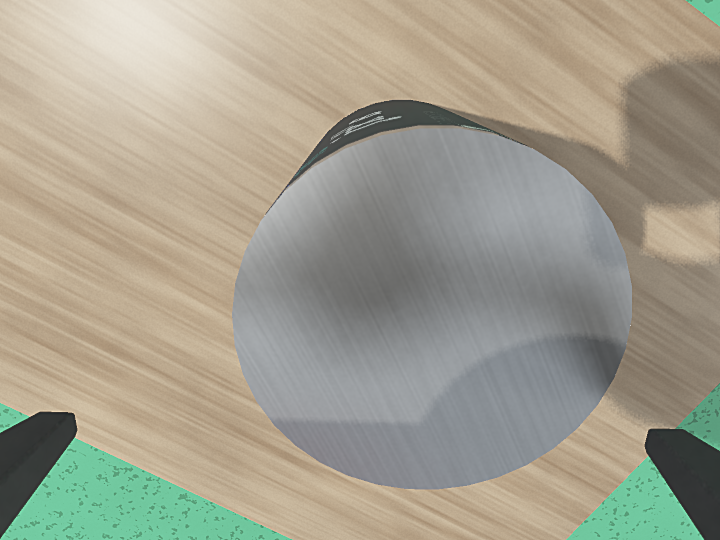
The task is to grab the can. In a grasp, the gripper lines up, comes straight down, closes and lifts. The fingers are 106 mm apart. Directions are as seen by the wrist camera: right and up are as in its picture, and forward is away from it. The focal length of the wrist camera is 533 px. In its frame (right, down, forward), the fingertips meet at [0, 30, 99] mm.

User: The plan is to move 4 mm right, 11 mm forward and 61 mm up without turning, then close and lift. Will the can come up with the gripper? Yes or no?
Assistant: No

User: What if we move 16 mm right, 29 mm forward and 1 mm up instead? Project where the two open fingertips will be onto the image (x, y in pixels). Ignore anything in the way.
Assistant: [206, 383] and [647, 395]
